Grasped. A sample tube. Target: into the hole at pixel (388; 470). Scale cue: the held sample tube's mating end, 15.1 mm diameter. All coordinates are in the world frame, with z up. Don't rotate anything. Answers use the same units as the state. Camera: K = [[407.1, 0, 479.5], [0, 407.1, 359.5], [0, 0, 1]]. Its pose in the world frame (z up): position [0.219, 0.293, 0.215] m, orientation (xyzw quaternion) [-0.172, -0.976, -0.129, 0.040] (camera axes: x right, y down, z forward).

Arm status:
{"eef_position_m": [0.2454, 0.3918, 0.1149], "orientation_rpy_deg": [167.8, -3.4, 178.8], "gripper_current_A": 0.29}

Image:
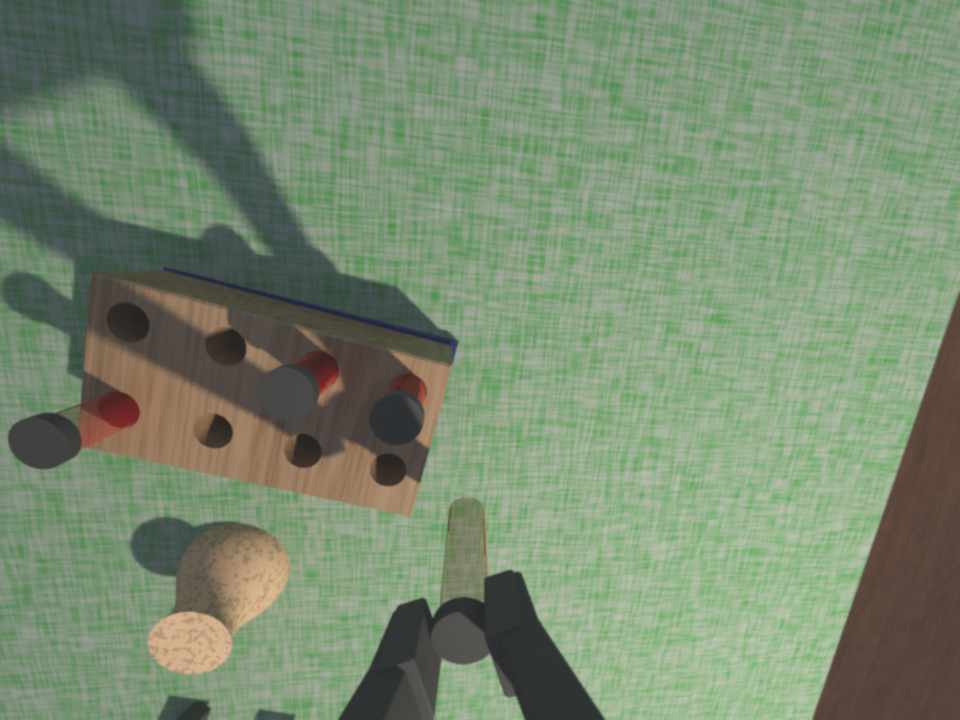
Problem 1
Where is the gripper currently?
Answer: [0.2454, 0.3918, 0.1149]
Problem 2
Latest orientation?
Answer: [167.8, -3.4, 178.8]
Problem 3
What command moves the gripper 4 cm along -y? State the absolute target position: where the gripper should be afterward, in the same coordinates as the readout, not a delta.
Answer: [0.2454, 0.3518, 0.1149]
